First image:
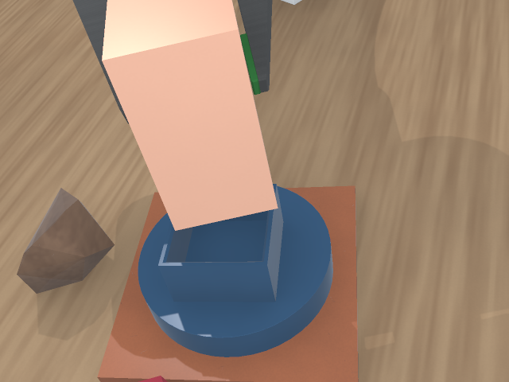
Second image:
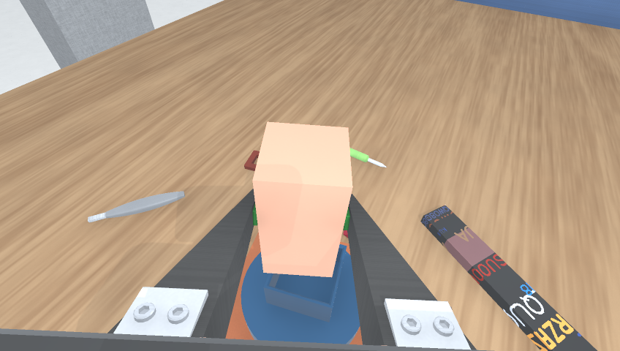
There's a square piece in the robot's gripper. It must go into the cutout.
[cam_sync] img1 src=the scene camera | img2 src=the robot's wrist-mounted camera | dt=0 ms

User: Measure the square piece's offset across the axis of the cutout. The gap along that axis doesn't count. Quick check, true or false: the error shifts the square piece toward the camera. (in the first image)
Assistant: True
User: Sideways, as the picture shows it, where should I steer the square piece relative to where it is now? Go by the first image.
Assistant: Further left
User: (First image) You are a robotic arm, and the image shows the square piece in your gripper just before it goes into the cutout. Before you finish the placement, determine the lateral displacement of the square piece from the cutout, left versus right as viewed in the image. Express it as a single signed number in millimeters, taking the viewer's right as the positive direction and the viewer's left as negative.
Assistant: +4.8 mm
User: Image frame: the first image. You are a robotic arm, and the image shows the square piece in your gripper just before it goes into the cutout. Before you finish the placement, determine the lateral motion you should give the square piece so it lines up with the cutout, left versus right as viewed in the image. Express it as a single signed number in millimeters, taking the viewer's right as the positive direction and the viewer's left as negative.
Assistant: -4.8 mm
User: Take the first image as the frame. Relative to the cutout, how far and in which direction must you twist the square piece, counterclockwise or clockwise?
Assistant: Twist it 14° clockwise.
